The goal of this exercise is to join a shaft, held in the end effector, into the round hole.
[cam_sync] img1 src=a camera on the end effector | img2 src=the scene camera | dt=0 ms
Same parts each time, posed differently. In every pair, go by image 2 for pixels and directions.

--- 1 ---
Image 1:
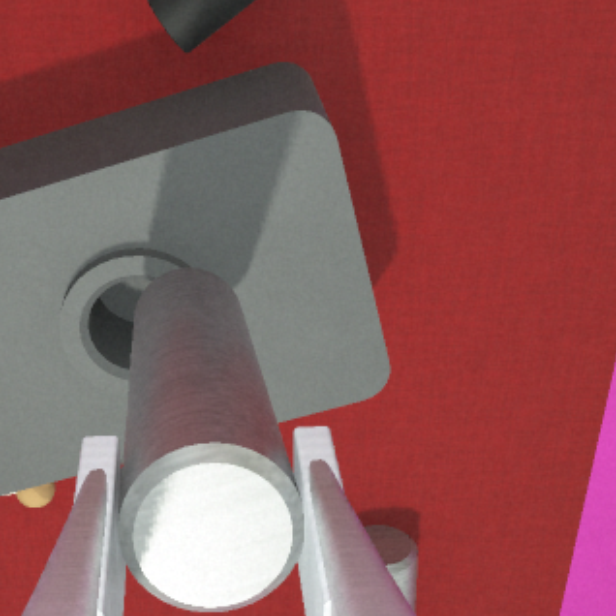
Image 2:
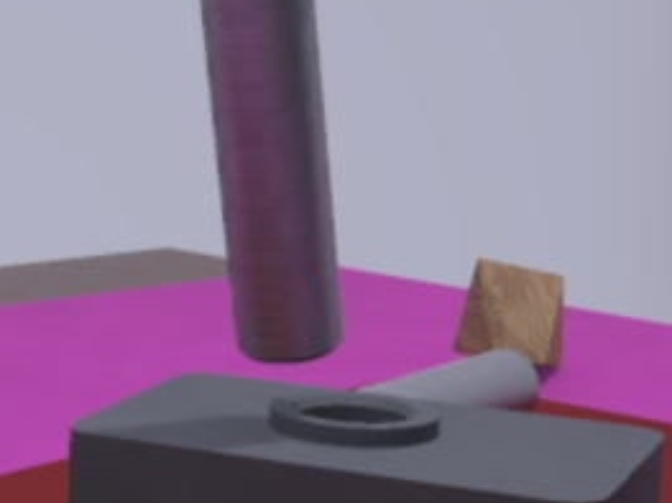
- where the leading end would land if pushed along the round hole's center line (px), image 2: (287, 405)

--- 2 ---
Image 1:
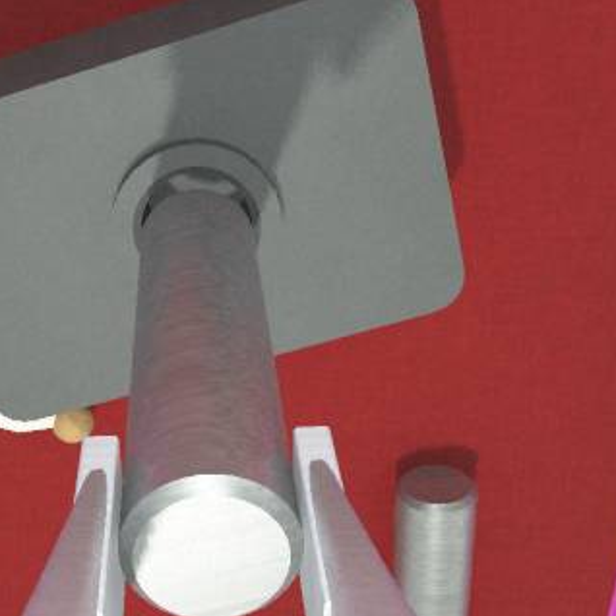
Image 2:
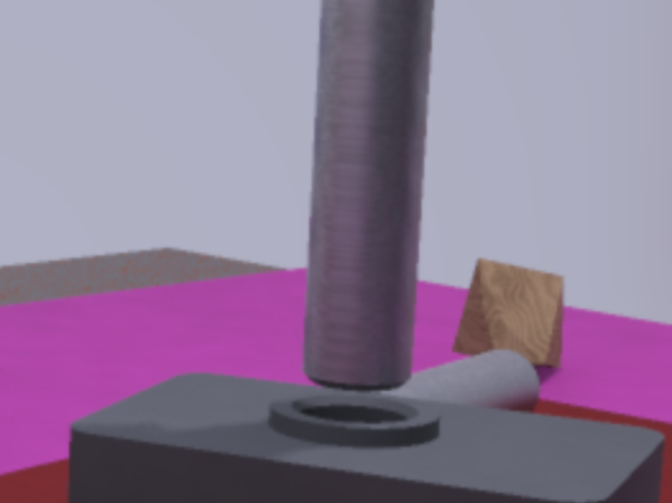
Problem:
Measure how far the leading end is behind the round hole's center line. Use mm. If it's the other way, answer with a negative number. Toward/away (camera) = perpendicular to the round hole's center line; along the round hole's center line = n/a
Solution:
0.0
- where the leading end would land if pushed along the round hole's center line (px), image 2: (354, 408)

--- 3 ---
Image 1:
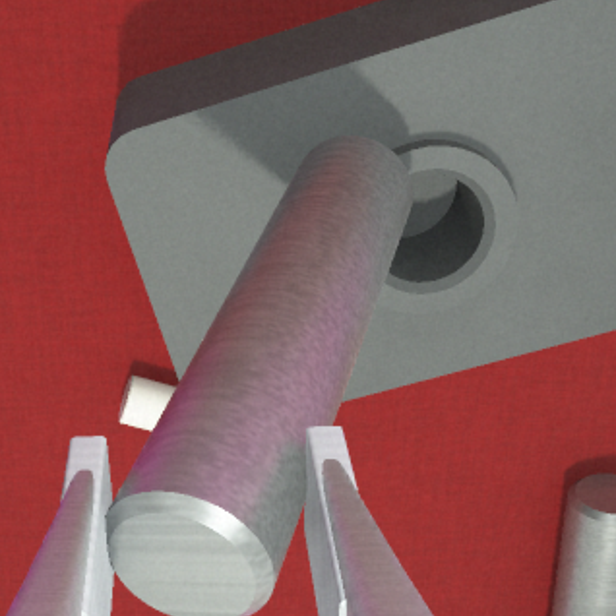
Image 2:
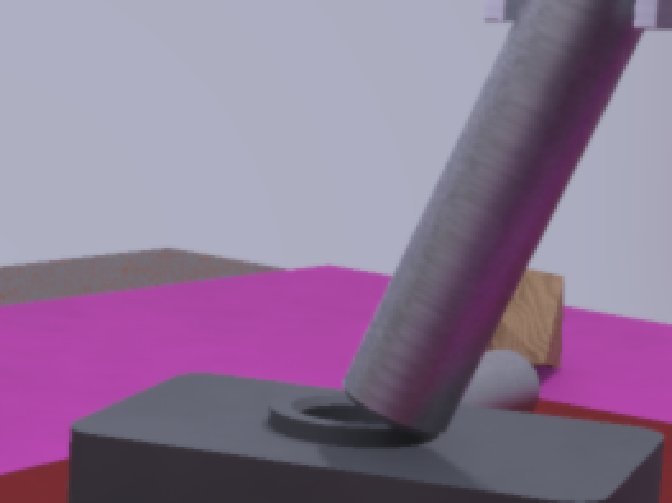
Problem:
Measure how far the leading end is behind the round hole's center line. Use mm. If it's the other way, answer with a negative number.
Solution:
-19.9
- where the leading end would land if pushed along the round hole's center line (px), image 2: (389, 430)

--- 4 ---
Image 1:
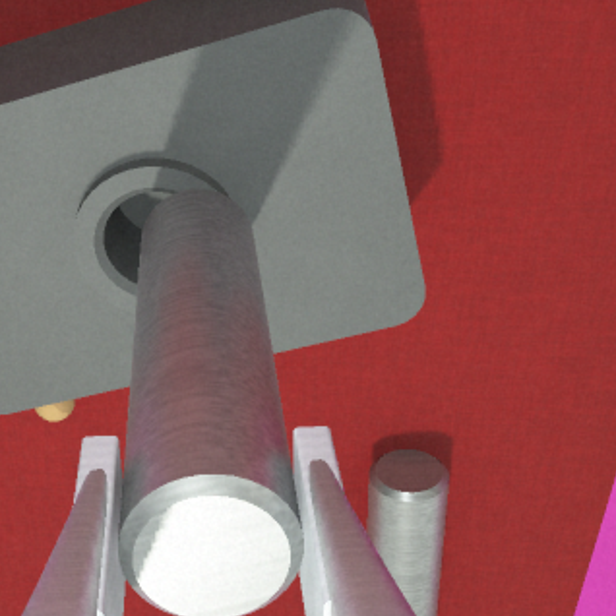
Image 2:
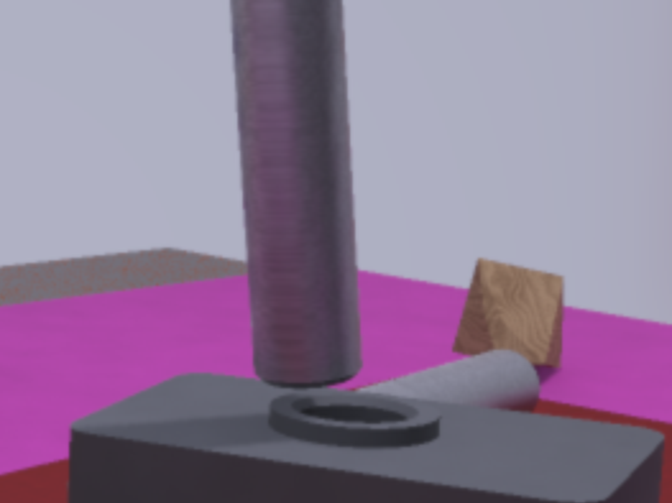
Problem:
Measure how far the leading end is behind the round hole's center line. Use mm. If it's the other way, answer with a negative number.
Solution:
1.1
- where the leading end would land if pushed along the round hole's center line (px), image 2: (307, 404)

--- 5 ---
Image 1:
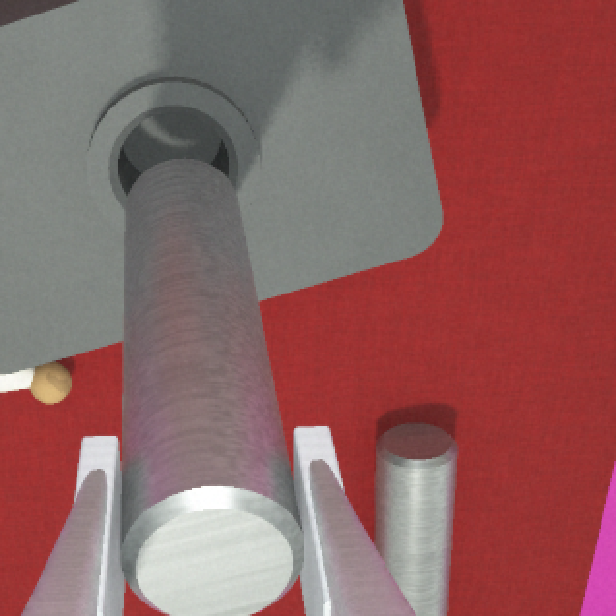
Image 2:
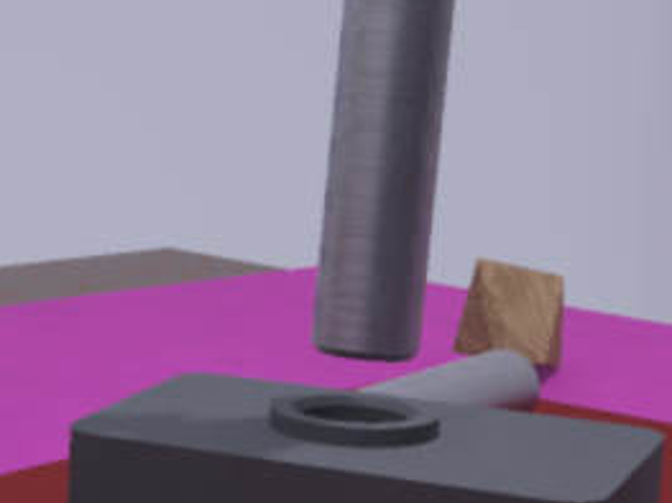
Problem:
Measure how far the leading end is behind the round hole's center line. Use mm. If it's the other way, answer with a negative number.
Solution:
4.8
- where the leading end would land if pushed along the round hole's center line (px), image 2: (361, 404)

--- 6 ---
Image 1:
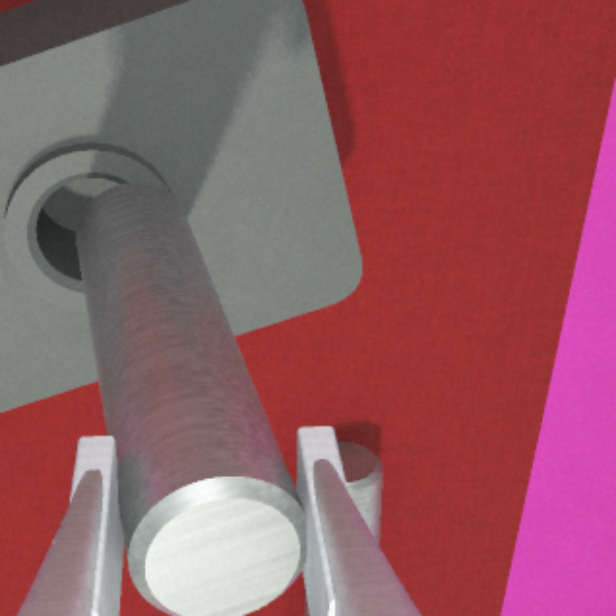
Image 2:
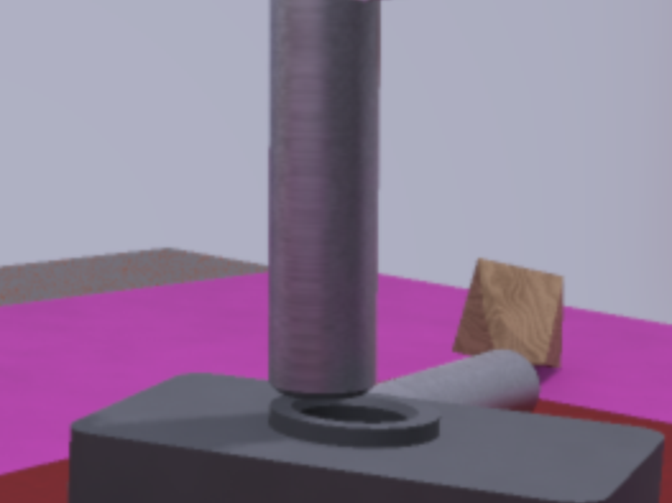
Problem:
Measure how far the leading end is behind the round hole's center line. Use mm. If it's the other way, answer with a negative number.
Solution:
3.9
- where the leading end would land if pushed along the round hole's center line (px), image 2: (321, 403)
